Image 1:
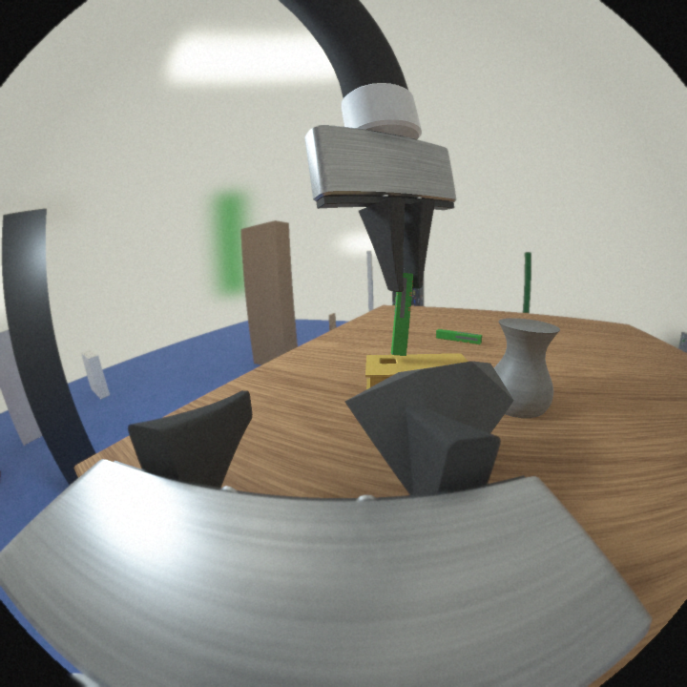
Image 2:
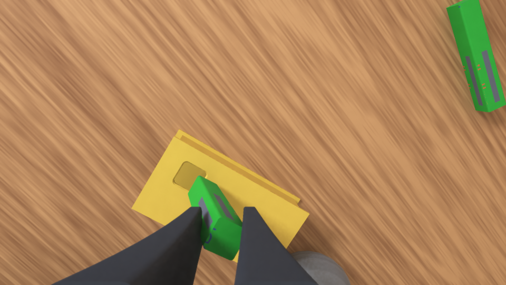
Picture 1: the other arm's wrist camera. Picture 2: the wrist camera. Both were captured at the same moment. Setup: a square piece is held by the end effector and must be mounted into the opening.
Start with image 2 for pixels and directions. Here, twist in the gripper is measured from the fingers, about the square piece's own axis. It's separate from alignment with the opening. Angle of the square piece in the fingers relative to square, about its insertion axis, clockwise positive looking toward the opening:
+31°

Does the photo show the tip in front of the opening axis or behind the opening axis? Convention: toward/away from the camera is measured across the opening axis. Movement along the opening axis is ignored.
behind

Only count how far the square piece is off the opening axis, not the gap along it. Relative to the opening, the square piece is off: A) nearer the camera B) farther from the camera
B

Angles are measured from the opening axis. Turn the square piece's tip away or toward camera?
toward

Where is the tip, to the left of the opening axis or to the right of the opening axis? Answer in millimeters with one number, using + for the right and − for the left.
8.0

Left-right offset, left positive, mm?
-8.0 mm

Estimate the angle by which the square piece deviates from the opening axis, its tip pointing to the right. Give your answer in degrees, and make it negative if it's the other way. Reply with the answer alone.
-8

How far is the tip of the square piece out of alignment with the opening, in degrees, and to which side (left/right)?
8 degrees, left
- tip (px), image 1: (398, 354)
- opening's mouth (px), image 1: (388, 360)
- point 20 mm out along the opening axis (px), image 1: (388, 338)
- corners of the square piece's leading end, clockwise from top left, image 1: (390, 352), (404, 353), (406, 356), (391, 354)
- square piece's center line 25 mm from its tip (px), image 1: (401, 325)
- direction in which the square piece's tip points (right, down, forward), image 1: [-0.07, 0.99, 0.13]
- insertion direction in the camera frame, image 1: [0.05, 0.96, 0.27]
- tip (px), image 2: (202, 189)
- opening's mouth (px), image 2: (190, 178)
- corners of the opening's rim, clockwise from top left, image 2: (185, 161), (207, 173), (194, 194), (172, 182)
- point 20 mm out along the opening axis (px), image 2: (186, 190)
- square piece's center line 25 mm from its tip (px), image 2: (209, 203)
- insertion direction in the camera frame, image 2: [-0.09, -0.20, 0.97]
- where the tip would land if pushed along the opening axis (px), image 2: (203, 186)
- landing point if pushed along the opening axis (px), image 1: (398, 360)

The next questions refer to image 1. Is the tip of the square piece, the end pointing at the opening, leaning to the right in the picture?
No

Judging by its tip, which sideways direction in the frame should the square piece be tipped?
Right
